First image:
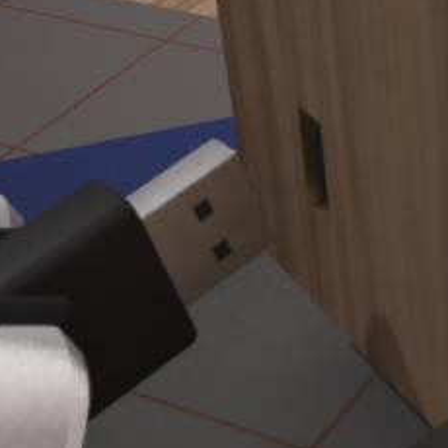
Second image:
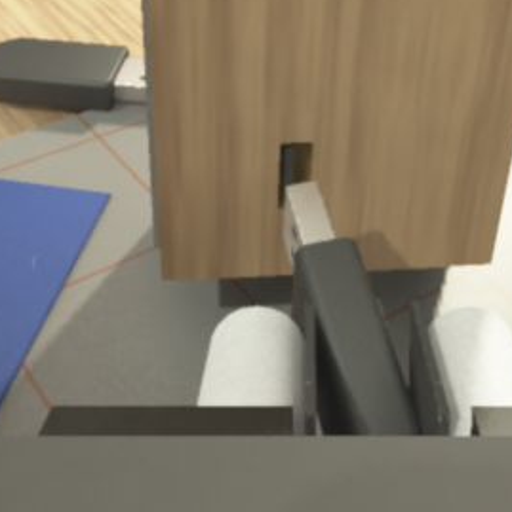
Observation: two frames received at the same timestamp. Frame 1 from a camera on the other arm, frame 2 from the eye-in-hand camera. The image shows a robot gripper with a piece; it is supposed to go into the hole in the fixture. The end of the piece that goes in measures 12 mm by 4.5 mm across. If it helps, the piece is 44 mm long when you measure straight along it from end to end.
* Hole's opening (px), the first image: (314, 166)
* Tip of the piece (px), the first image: (246, 190)
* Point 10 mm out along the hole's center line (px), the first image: (225, 199)
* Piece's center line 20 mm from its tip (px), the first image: (80, 307)
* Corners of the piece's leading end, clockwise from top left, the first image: (213, 136), (238, 150), (277, 242), (253, 226)
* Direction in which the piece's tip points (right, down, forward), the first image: [0.73, -0.56, 0.40]
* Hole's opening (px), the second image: (295, 176)
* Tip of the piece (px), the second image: (299, 209)
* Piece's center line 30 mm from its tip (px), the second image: (359, 404)
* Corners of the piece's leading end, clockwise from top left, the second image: (285, 185), (316, 179), (313, 231), (283, 236)
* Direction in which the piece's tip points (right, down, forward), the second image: [-0.25, -0.68, 0.69]
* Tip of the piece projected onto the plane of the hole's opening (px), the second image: (293, 176)
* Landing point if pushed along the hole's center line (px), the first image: (313, 165)

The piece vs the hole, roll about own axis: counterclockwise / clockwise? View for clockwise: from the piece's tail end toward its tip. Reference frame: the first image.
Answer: Counterclockwise

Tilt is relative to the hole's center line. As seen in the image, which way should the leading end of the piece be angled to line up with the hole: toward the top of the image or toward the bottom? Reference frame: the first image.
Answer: bottom

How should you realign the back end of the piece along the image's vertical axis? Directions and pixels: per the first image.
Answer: Tilt it up

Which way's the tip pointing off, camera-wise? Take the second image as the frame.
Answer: Toward the camera.
